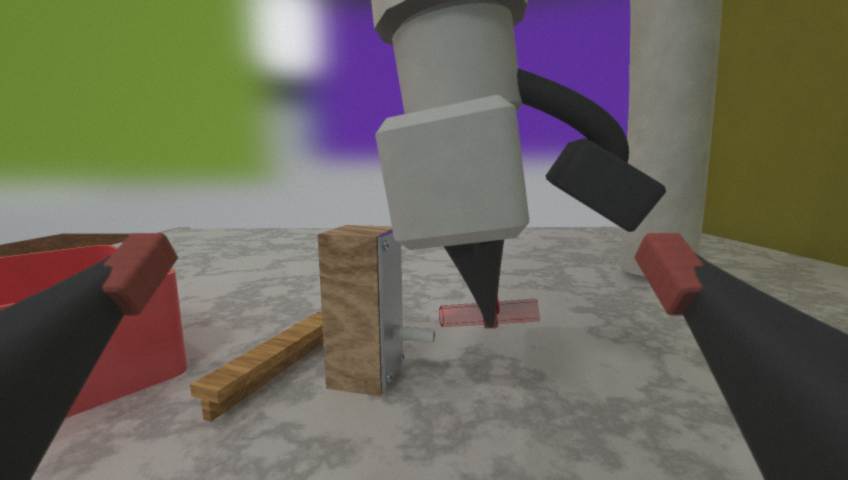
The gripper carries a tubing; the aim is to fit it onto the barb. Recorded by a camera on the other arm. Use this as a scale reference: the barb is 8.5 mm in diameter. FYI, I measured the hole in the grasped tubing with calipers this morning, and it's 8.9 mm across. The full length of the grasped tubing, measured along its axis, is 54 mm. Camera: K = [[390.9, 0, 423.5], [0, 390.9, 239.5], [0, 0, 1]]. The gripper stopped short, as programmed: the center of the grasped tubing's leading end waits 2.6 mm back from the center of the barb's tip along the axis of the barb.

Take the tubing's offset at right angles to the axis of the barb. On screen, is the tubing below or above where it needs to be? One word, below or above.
above

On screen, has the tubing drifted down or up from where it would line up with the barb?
Up

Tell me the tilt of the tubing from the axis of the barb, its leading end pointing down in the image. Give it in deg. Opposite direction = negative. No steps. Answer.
8

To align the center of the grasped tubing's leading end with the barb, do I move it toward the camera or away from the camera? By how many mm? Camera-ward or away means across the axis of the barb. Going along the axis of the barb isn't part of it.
Can't tell exactly from this view: probably between 6.0 mm toward and 7.0 mm away. A closer look or another angle would help.

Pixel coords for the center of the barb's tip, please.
[434, 336]

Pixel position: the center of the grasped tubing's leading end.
[441, 316]

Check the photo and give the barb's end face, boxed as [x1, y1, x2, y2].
[432, 329, 435, 342]

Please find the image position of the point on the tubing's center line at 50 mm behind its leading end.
[531, 310]

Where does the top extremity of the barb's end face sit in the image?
[434, 329]

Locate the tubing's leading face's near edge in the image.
[438, 316]

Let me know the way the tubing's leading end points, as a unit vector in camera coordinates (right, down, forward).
[-0.96, 0.12, 0.26]

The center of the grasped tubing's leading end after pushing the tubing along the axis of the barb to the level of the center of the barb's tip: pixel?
[436, 316]

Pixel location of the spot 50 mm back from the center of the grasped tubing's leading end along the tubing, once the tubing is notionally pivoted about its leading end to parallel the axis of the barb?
[531, 324]
